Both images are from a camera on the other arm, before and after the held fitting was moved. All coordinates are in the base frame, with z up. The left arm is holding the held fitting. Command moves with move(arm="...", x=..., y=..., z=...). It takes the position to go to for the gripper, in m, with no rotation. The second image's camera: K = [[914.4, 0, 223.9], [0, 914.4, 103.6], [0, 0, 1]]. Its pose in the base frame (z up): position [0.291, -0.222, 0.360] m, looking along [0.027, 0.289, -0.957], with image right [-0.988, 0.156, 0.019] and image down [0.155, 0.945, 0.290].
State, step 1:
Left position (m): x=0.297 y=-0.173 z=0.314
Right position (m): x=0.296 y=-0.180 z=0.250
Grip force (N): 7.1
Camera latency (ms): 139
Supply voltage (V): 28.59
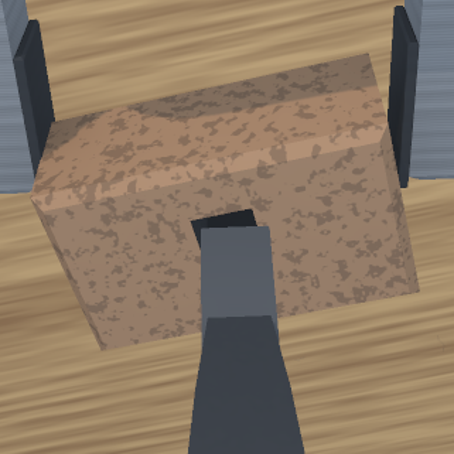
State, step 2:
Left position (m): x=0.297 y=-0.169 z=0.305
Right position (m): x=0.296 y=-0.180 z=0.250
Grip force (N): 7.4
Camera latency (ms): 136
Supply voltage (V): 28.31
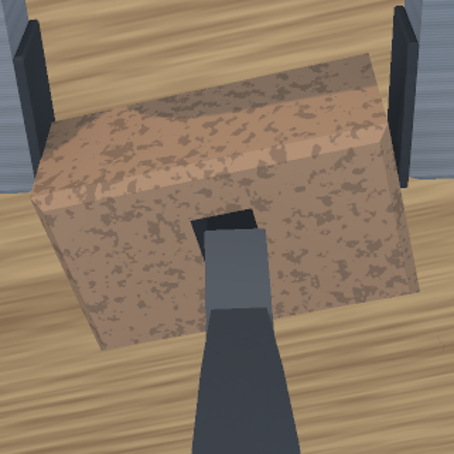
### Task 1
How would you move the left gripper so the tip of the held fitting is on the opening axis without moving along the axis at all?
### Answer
move(arm="left", x=0.298, y=-0.165, z=0.304)
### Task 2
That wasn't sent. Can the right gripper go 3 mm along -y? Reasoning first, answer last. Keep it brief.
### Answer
Now at x=0.296 y=-0.180 z=0.250
Move by x=0.000 y=-0.003 z=0.000
x: 0.296 + 0.000 = 0.296
y: -0.180 - 0.003 = -0.183
z: 0.250 + 0.000 = 0.250
=> move(arm="right", x=0.296, y=-0.183, z=0.250)
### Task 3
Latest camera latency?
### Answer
136 ms
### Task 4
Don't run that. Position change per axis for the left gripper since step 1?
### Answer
x=0.000 y=0.004 z=-0.009
